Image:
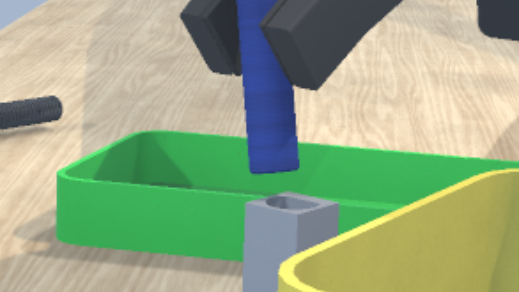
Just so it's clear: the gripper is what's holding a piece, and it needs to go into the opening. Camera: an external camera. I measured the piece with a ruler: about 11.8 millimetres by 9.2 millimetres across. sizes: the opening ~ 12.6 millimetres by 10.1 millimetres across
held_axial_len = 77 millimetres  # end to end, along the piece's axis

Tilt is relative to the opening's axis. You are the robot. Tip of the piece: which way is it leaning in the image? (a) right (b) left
a

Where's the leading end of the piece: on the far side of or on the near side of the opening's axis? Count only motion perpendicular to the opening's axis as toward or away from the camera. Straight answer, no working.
far side

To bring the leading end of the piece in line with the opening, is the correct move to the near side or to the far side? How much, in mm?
near side, 7.3 mm

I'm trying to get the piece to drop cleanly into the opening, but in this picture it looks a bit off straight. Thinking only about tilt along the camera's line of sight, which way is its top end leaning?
Away from the camera

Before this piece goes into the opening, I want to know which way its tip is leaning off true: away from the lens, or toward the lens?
Toward the lens
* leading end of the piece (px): (274, 171)
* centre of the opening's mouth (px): (292, 202)
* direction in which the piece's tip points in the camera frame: [0.08, 1.00, -0.01]
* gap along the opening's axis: 5.5 mm
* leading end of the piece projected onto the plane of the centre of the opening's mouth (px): (273, 194)
